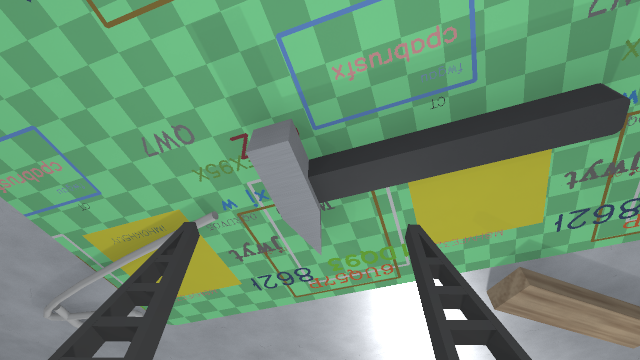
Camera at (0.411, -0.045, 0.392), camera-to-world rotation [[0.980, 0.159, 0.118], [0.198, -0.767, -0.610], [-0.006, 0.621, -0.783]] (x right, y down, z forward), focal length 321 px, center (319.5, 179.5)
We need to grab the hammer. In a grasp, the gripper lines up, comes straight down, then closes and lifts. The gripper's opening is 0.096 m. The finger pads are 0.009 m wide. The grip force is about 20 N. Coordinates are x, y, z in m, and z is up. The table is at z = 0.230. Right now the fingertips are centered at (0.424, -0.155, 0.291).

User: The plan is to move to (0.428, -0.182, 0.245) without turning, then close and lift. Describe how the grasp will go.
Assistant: It's held firmly, and lifts cleanly.
